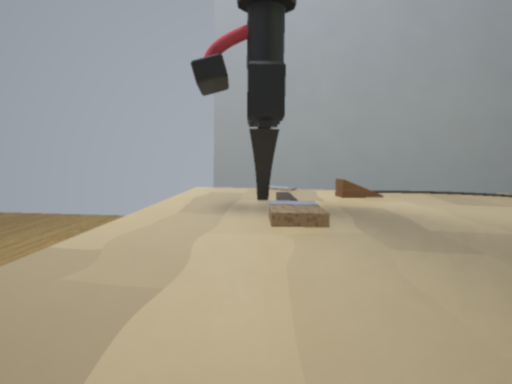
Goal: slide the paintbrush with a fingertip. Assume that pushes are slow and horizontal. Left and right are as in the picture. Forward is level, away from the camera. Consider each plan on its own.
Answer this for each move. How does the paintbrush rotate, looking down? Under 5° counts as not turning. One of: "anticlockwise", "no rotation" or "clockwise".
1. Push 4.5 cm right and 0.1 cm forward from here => clockwise
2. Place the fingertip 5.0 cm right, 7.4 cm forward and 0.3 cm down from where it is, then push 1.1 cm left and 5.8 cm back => no rotation
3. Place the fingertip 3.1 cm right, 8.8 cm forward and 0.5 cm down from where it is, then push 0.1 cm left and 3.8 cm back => no rotation
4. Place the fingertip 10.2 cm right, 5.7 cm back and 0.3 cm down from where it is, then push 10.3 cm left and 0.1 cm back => clockwise
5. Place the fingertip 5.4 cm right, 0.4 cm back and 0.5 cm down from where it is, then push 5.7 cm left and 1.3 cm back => anticlockwise
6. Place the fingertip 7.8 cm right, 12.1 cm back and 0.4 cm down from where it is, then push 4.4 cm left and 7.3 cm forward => clockwise
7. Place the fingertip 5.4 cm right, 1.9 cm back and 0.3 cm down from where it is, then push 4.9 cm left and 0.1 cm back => anticlockwise
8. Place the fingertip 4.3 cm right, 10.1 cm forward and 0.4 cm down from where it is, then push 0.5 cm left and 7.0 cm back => no rotation
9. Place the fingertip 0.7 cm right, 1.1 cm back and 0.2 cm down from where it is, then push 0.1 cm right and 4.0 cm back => anticlockwise
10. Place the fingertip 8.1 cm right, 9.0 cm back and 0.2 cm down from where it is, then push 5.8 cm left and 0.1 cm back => clockwise
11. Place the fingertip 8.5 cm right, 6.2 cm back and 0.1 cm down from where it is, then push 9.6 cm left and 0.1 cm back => clockwise
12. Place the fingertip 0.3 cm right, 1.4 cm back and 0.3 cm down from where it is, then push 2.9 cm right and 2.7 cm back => no rotation
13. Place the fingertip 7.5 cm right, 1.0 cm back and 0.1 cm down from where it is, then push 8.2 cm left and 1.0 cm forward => anticlockwise
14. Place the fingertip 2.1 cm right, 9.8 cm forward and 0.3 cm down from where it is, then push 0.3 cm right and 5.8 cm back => no rotation
